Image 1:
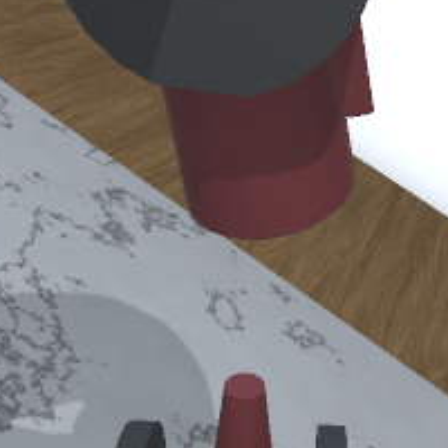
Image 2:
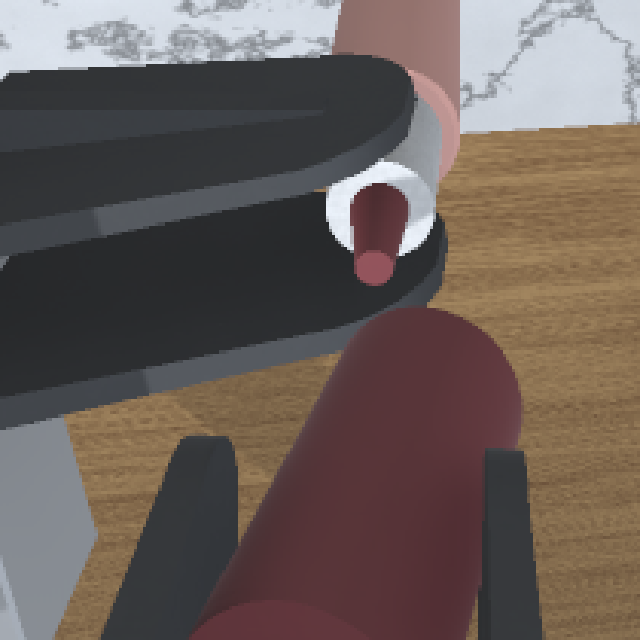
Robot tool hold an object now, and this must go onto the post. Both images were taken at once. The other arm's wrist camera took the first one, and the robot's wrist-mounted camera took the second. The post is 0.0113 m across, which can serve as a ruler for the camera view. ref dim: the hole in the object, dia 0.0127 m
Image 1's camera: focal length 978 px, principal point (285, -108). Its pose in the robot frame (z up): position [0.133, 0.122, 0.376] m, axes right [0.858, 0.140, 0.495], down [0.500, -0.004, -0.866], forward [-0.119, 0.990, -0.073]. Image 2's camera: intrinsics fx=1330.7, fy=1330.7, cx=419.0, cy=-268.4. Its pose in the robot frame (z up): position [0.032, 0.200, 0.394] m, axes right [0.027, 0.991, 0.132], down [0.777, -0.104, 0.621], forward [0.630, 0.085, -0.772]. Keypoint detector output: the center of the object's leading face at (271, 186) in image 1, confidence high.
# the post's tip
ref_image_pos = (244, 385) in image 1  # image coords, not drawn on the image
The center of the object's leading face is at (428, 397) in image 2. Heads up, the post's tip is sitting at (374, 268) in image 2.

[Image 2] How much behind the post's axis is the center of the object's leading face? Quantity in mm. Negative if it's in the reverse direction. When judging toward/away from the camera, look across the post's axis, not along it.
+0.4
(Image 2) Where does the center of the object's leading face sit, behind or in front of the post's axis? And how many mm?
Behind, 0.4 mm
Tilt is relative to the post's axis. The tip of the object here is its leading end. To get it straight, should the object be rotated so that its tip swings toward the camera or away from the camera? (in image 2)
Toward the camera
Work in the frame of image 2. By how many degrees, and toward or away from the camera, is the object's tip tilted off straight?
7 degrees, away from the camera.
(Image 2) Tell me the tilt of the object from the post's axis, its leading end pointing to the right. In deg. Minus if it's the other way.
+12
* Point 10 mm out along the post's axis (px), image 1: (246, 272)
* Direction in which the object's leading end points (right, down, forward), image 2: [0.23, -0.06, 0.97]
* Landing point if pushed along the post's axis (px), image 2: (432, 276)
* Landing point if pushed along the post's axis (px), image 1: (267, 351)
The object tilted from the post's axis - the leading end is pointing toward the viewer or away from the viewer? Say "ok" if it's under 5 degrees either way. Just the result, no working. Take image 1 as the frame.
Away
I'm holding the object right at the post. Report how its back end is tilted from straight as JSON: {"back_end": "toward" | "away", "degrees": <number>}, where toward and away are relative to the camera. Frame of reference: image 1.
{"back_end": "toward", "degrees": 9}
